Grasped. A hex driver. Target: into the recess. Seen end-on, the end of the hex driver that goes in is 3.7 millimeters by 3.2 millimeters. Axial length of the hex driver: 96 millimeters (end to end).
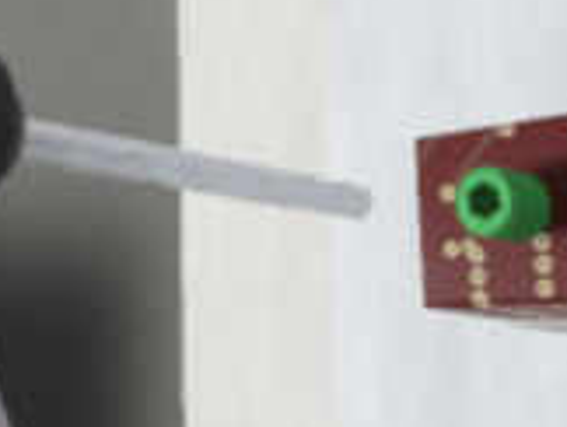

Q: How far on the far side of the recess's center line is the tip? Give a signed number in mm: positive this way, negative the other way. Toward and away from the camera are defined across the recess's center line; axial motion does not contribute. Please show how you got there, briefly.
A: Tip at (361, 203), recess at (483, 200)
Gap along the axis ≈ 18.2 mm
Pushed straight in, it lands at (487, 226)
Its miss has a component of 7.4 px toward the camera
Scale that way ≈ 8.42 px/mm
Offset = 7.4 / 8.42 = 0.9 mm
Answer: -0.9
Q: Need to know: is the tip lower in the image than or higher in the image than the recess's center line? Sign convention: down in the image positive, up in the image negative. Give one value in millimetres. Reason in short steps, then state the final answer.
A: Tip at (361, 203), recess at (483, 200)
Gap along the axis ≈ 18.2 mm
Pushed straight in, it lands at (487, 226)
Its miss has a component of 24.5 px down in the image
Scale that way ≈ 9.53 px/mm
Offset = 24.5 / 9.53 = 2.6 mm
Answer: +2.6
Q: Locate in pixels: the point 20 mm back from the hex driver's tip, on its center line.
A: (204, 173)
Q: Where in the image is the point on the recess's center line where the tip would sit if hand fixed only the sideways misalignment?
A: (358, 176)
